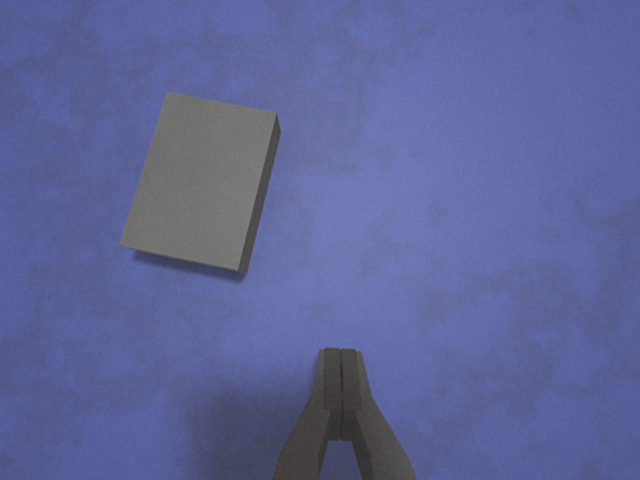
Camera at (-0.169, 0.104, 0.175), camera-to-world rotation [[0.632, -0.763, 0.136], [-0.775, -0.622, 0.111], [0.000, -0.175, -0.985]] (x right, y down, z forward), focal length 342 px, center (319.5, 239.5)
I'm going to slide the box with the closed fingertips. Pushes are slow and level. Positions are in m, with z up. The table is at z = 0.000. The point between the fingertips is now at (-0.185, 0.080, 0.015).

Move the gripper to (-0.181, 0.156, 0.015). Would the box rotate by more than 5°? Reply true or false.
true
